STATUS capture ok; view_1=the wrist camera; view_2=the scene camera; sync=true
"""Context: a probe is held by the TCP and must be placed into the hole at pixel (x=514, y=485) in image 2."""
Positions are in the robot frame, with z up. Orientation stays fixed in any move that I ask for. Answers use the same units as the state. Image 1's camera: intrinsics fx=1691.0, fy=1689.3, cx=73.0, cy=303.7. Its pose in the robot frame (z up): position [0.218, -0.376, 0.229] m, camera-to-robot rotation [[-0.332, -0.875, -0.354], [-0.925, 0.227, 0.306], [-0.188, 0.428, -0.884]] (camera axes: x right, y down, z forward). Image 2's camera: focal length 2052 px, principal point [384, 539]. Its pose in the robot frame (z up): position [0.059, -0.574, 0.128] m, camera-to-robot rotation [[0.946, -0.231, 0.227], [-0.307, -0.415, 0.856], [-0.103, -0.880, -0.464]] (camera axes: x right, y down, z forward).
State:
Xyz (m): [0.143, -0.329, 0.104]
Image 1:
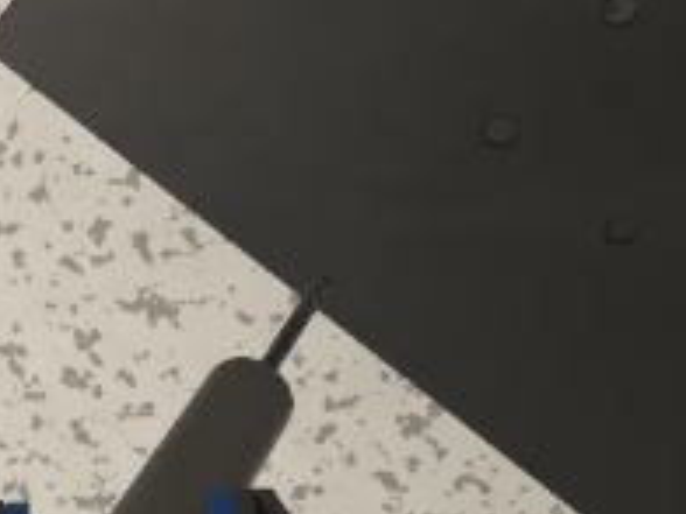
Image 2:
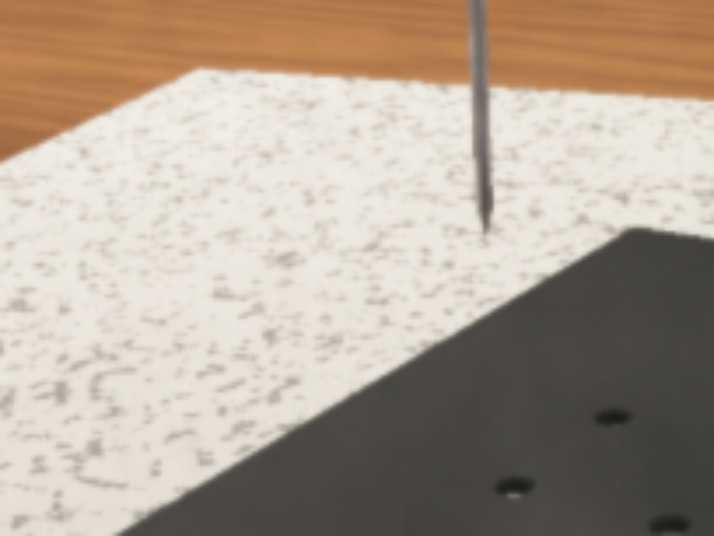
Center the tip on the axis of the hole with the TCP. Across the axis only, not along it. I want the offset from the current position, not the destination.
[-0.011, -0.035, 0.000]
